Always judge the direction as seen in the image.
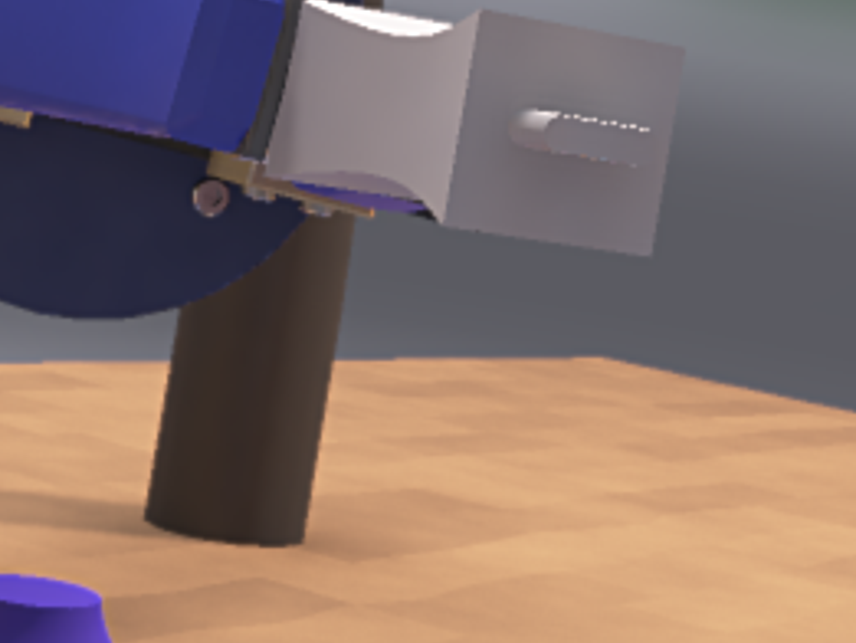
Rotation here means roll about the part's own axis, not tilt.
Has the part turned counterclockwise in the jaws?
yes
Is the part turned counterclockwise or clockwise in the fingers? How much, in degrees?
6° counterclockwise
